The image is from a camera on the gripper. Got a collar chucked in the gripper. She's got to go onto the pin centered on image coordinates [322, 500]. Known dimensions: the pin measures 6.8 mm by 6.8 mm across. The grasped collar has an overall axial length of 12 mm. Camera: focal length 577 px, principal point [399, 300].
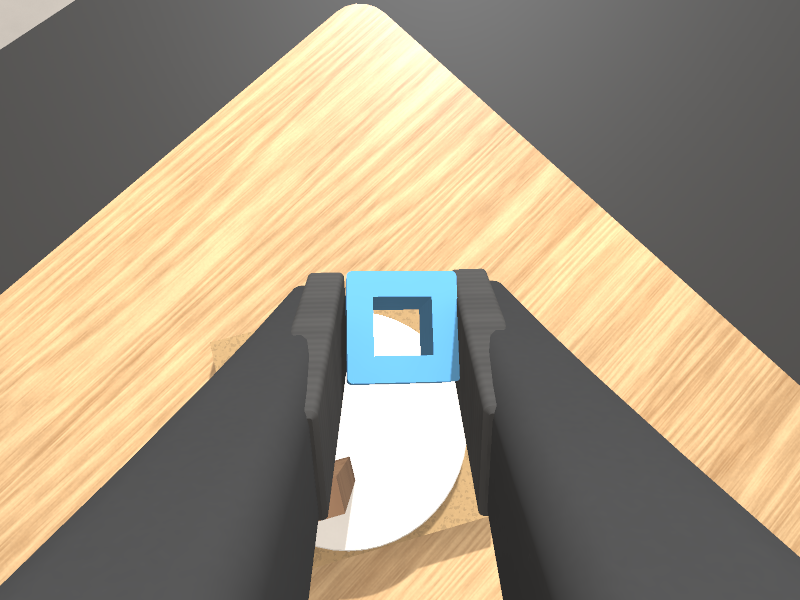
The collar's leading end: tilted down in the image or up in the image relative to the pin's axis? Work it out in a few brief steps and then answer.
Leading end at [394, 335]
10 mm back along its center line: [401, 327]
If it were straight, that would be at [397, 324]
The difference has a component of 3.1 px down in the image
At about 7.6 px/mm, that's 3.1 / 7.6 = 0.4 mm
Its rear end leans asin(0.4 / 10) = 2° that way, so its leading end points up in the image
So: up
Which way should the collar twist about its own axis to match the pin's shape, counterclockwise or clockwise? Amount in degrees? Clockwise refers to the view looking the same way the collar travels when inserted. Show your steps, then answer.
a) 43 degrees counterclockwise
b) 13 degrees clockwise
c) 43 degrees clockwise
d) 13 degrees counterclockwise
Across its leading end, its midline runs from [345, 336] to [442, 334]
Matched to the pin, that would run from [347, 347] to [440, 323]
So it's rolled about 13° clockwise
So: d
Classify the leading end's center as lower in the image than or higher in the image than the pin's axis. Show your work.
Leading end at [394, 335], pin at [322, 500]
Gap along the axis ≈ 28.0 mm
Pushed straight on, it lands at [389, 355]
Its miss has a component of 144.5 px up in the image
Scale that way ≈ 5.4 px/mm
Offset = 144.5 / 5.4 = 26.8 mm
So: higher
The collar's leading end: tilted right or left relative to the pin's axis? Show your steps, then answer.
Leading end at [394, 335]
10 mm back along its center line: [401, 327]
If it were straight, that would be at [397, 324]
The difference has a component of 4.7 px right
At about 7.68 px/mm, that's 4.7 / 7.68 = 0.6 mm
Its rear end leans asin(0.6 / 10) = 3° that way, so its leading end points left
So: left
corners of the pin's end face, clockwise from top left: [300, 486], [336, 476], [345, 513], [308, 524]
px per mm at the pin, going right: 5.4
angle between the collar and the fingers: 35 degrees
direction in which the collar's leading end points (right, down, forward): [-0.10, 0.16, 0.98]
